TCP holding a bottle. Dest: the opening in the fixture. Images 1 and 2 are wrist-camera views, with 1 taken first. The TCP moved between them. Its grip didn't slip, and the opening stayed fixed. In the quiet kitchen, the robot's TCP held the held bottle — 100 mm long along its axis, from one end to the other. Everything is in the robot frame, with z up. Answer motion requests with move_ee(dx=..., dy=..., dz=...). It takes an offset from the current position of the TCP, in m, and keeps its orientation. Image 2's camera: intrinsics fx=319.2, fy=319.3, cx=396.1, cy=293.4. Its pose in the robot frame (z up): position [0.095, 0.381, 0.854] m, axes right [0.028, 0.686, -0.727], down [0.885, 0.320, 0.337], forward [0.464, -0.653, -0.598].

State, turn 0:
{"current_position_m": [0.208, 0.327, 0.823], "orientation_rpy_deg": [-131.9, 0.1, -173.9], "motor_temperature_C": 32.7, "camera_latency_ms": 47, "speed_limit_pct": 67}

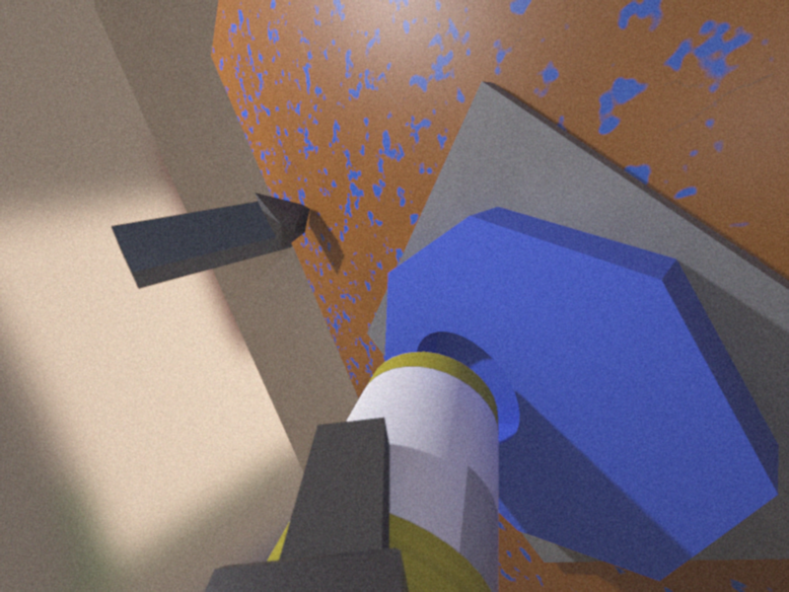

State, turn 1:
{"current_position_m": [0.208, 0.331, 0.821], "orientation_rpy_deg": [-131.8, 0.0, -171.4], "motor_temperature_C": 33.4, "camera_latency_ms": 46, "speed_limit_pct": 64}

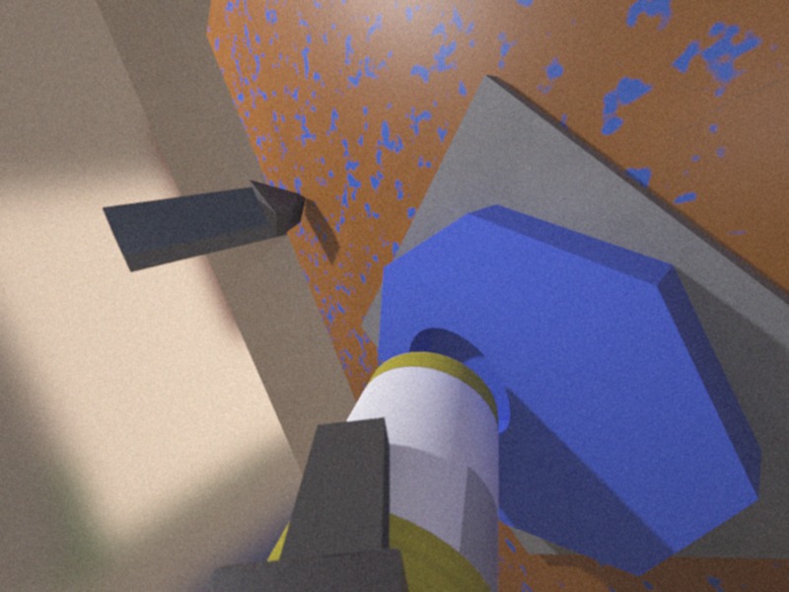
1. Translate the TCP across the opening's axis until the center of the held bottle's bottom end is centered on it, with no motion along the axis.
move_ee(dx=0.001, dy=-0.002, dz=0.000)
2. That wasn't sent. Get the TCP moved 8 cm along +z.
move_ee(dx=0.000, dy=0.000, dz=0.080)
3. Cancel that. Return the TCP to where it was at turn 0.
move_ee(dx=0.000, dy=-0.004, dz=0.002)
